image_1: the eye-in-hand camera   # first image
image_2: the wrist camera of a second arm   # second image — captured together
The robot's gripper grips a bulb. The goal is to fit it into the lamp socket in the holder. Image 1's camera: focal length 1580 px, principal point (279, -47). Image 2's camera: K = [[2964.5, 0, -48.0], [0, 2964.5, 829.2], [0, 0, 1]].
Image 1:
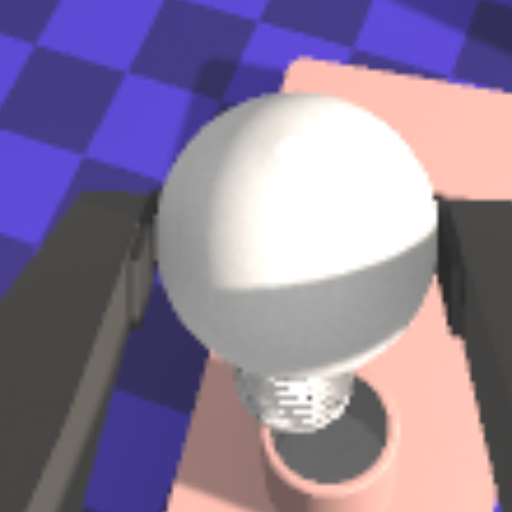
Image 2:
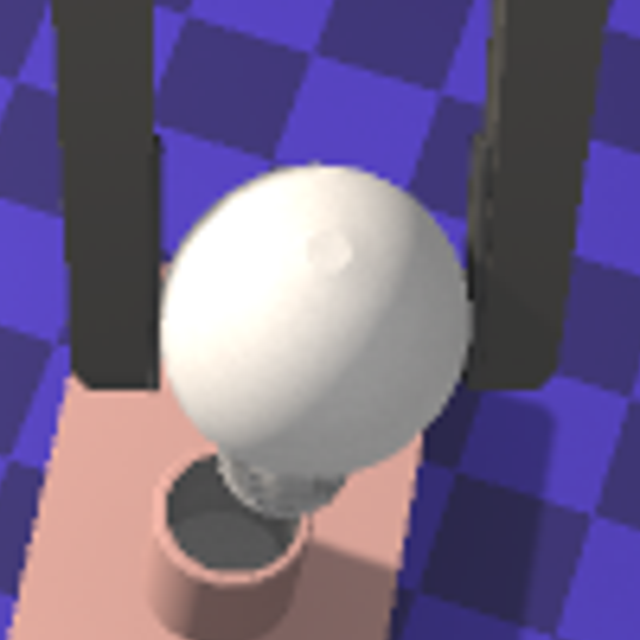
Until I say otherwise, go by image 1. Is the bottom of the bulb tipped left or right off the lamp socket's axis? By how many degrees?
2 deg left
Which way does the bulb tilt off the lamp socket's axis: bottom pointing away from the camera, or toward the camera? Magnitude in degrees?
4 deg toward
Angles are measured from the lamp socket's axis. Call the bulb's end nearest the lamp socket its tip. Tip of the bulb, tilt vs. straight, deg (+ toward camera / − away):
4°
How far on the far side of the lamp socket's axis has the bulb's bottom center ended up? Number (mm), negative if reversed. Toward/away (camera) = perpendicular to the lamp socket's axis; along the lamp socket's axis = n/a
0
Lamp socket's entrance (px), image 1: (329, 425)
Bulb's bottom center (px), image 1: (294, 380)
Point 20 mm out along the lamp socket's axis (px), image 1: (327, 357)
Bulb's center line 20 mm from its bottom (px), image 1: (295, 290)
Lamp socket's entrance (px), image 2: (233, 512)
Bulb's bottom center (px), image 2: (284, 458)
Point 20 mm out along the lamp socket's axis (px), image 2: (253, 421)
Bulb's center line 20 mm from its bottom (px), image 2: (302, 374)
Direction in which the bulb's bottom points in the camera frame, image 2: [0.02, 0.28, 0.96]
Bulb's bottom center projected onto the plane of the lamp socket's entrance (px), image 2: (270, 515)
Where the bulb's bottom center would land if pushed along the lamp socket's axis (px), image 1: (297, 422)
